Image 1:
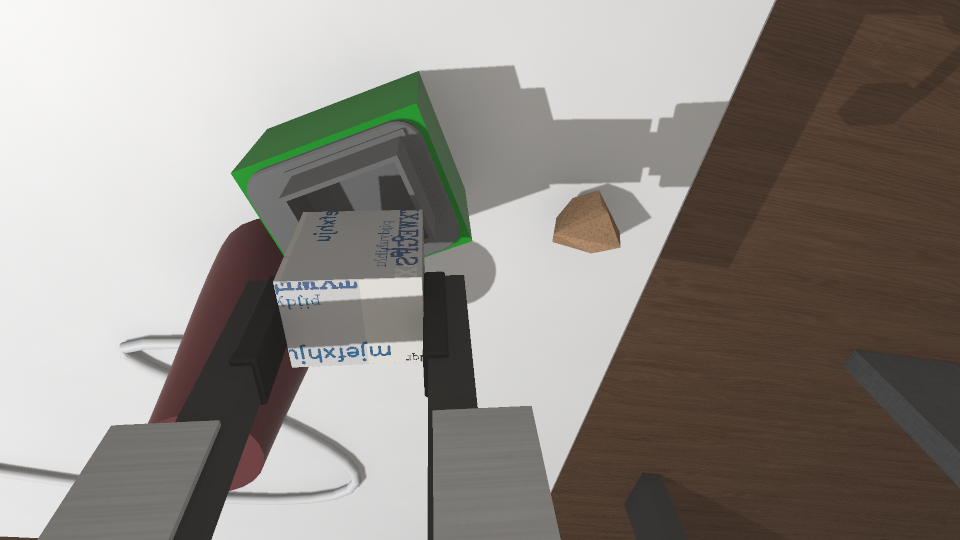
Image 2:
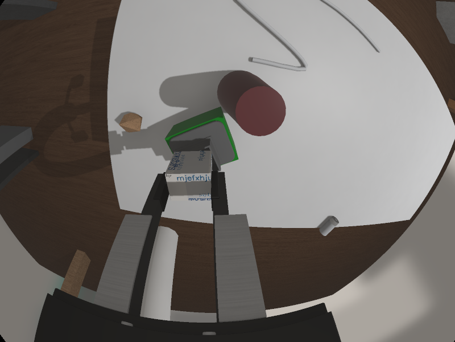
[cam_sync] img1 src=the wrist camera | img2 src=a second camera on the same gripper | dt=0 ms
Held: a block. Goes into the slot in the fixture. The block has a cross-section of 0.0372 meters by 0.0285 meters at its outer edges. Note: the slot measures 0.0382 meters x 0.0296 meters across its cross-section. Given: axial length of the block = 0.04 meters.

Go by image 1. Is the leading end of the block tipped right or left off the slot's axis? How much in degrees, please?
left, 1°

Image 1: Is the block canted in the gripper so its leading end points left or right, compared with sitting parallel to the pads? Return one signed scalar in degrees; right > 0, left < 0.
-1

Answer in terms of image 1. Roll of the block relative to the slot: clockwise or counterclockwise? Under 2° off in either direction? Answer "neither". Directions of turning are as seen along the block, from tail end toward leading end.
clockwise

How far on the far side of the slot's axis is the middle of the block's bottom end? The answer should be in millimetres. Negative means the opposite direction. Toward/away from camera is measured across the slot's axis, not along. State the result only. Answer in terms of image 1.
5.6

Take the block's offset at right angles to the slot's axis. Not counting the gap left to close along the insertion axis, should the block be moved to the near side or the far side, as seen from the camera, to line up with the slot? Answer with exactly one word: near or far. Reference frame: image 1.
near

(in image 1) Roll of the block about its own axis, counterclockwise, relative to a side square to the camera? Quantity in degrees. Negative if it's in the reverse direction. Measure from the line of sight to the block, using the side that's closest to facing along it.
14
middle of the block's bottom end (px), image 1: x=367, y=249
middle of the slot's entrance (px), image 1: x=359, y=220
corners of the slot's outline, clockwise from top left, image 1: x=286, y=201, x=394, y=161, x=429, y=237, x=328, y=272
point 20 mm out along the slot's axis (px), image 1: x=352, y=249
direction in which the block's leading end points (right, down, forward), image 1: [-0.09, -0.53, 0.84]
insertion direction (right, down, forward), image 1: [-0.08, -0.53, 0.84]
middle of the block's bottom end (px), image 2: x=193, y=163
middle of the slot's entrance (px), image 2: x=197, y=164
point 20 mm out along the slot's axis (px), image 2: x=196, y=175
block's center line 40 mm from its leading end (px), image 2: x=189, y=187
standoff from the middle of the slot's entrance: 8.6 mm
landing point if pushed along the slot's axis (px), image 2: x=194, y=159
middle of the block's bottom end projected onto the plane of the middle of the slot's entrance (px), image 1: x=370, y=237

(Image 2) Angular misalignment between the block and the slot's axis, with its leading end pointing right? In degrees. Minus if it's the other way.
1

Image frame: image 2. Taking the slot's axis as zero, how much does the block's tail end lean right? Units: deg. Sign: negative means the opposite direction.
-1
